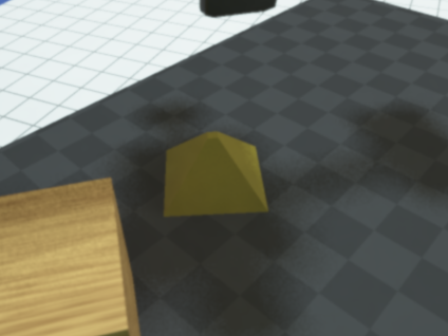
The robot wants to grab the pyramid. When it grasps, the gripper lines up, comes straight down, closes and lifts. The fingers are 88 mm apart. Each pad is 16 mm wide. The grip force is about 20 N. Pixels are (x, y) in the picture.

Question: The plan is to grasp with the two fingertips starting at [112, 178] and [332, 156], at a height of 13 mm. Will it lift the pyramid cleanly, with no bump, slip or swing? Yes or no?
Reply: No
